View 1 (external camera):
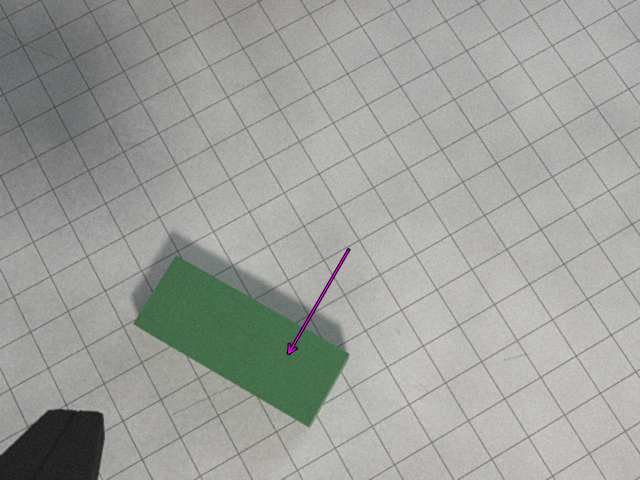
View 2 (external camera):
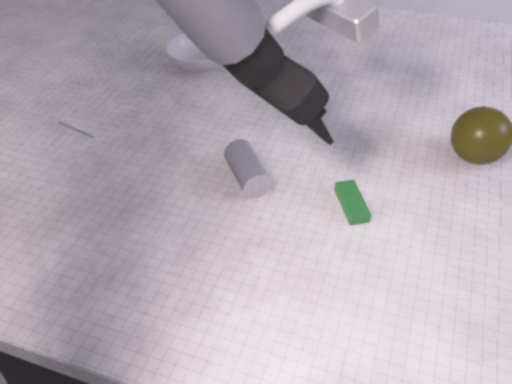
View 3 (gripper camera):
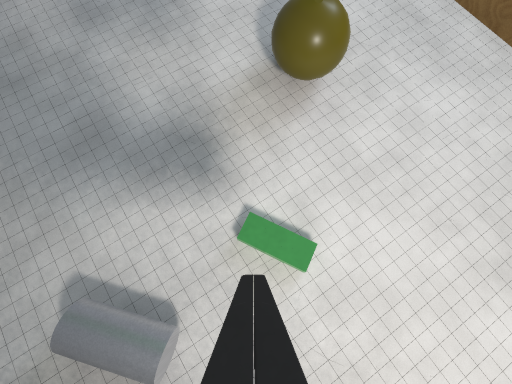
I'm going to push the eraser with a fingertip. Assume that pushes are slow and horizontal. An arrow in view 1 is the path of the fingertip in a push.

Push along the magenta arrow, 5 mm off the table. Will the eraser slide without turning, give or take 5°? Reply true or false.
false

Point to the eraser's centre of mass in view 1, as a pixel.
[242, 341]
